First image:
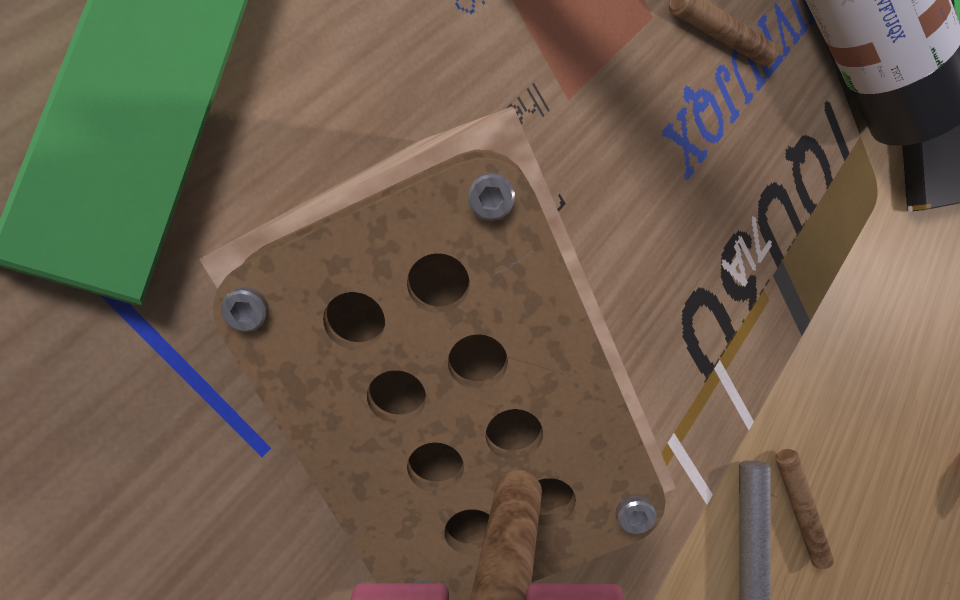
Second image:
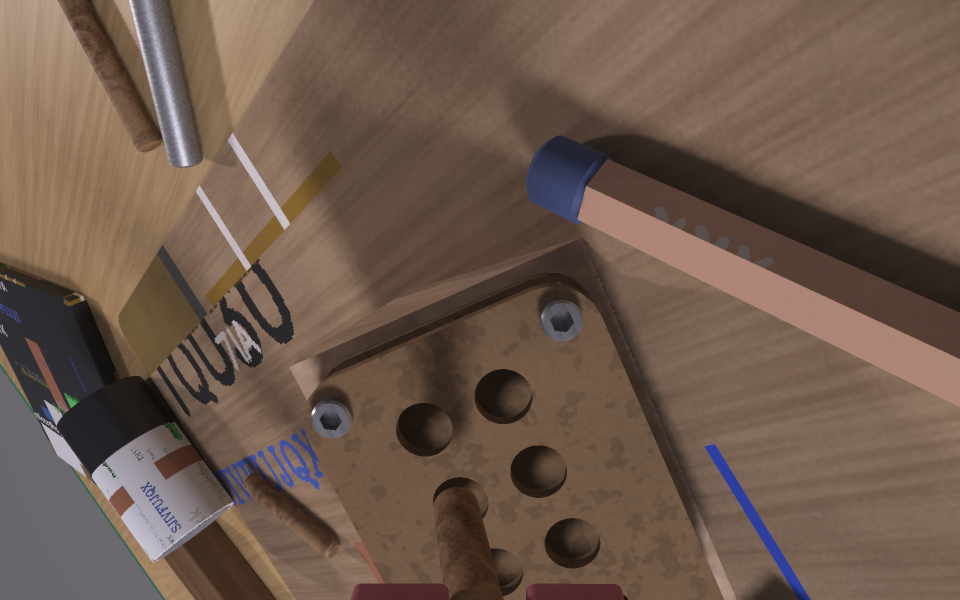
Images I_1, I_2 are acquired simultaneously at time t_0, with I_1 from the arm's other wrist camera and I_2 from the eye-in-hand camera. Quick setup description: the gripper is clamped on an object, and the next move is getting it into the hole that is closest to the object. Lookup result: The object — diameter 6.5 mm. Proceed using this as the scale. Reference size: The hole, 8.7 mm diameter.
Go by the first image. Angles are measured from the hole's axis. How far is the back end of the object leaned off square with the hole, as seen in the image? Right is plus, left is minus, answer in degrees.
-9.9°
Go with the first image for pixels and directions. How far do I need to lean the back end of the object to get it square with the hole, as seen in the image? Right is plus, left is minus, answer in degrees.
9.9°
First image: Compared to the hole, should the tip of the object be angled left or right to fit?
Left.
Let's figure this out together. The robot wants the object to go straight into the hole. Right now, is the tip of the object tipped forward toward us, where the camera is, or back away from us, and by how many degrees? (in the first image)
Back away from us, 1.8 degrees.
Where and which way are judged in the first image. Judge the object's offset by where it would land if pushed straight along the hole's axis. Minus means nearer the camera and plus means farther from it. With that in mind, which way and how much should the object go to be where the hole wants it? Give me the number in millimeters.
-4 mm
